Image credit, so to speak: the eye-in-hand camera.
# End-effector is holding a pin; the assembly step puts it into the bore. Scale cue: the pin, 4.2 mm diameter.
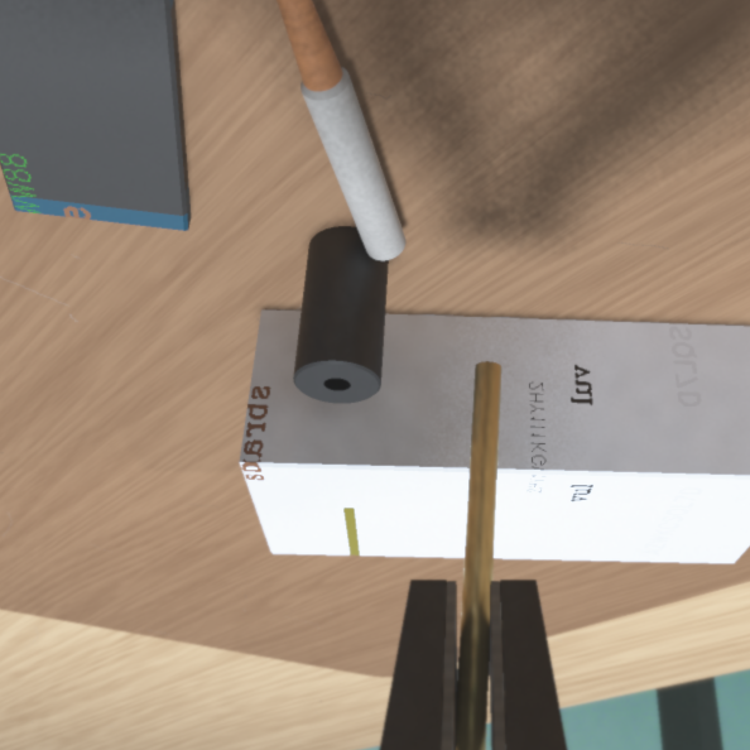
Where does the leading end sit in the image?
[488, 367]
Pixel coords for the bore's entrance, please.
[337, 384]
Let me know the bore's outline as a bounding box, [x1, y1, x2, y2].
[323, 378, 350, 390]
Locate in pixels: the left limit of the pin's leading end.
[475, 366]
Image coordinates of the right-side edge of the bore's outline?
[350, 385]
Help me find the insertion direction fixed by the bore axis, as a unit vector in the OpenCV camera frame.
[0.00, -0.84, 0.54]
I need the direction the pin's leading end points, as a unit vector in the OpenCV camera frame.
[0.05, -0.88, 0.48]
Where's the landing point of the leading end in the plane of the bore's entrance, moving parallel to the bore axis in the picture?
[488, 357]
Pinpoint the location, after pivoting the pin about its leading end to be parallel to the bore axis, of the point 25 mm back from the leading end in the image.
[489, 520]
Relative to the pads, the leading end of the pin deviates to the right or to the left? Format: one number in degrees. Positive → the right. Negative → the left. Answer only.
3
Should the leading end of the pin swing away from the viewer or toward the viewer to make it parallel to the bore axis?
away
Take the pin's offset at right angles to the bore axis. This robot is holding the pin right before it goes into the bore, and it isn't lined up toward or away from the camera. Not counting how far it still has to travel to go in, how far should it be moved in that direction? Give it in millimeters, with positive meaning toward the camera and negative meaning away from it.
-11 mm
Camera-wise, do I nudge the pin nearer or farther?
farther
